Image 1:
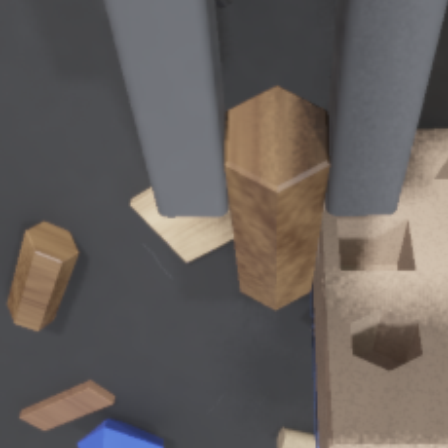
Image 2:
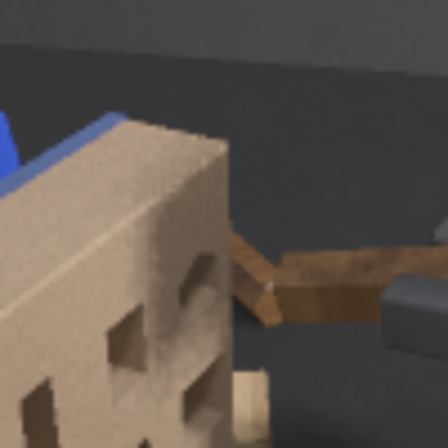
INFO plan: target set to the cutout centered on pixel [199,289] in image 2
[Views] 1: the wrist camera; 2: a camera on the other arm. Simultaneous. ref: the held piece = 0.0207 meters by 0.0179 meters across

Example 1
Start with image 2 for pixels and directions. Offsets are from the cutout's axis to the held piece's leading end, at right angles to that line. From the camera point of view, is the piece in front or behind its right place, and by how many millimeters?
Behind, 30.9 mm

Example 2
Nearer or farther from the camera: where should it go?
nearer

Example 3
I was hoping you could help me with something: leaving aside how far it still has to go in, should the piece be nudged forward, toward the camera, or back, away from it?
forward

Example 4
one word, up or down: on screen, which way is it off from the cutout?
up

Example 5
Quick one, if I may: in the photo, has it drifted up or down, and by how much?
Up, 6.5 mm

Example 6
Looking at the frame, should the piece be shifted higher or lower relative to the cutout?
Lower

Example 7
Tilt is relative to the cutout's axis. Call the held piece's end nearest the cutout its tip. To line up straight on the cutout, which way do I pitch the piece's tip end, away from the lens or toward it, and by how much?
Toward the lens, 11.5°

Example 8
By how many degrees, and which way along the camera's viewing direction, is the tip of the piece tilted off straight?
11.5° away from the camera

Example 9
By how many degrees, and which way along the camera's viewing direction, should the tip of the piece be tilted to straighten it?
11.5° toward the camera

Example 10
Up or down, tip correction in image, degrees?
Up 14.5°

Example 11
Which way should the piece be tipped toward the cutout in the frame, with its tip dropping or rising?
rising

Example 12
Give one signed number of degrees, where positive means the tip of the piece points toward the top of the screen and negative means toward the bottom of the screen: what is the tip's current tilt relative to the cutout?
-14.5
